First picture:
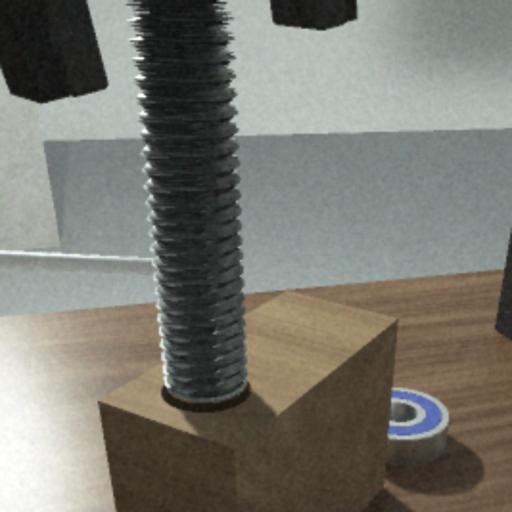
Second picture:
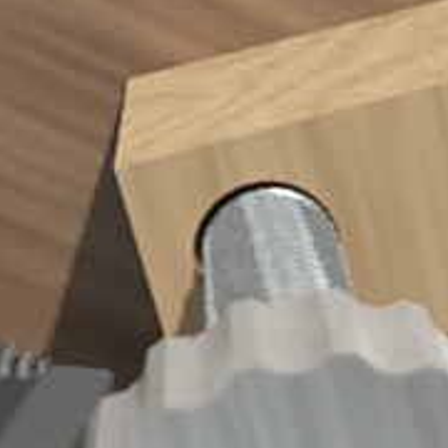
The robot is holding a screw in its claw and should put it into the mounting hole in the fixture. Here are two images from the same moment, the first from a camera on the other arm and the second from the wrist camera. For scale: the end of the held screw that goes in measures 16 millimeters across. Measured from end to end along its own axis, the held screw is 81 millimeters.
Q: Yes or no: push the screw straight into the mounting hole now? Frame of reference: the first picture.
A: Yes. It's lined up and straight, so slide it straight in.
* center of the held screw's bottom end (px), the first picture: (206, 385)
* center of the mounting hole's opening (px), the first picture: (206, 390)
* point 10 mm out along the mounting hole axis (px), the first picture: (203, 342)
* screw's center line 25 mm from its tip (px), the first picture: (198, 259)
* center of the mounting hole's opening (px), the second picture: (267, 250)
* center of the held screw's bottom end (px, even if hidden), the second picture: (270, 250)
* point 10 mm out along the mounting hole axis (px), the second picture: (271, 278)
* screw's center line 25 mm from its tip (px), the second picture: (282, 325)
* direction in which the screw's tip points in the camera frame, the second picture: [-0.23, -0.24, 0.94]
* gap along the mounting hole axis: 1 mm
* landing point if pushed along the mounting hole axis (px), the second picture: (269, 248)
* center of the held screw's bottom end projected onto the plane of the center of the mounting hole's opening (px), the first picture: (207, 389)
